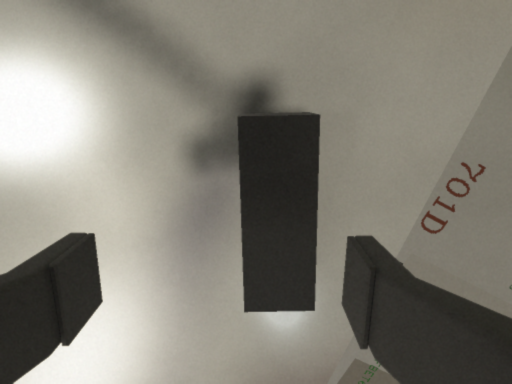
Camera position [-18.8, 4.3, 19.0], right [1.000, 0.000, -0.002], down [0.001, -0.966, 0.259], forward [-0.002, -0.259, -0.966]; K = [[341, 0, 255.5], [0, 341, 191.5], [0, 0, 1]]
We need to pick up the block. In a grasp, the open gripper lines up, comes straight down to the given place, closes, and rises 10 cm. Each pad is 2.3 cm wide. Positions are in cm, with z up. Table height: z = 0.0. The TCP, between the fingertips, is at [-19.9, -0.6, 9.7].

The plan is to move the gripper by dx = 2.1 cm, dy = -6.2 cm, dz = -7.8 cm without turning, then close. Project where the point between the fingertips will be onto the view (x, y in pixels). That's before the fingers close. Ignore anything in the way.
[274, 302]

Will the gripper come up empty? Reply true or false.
false
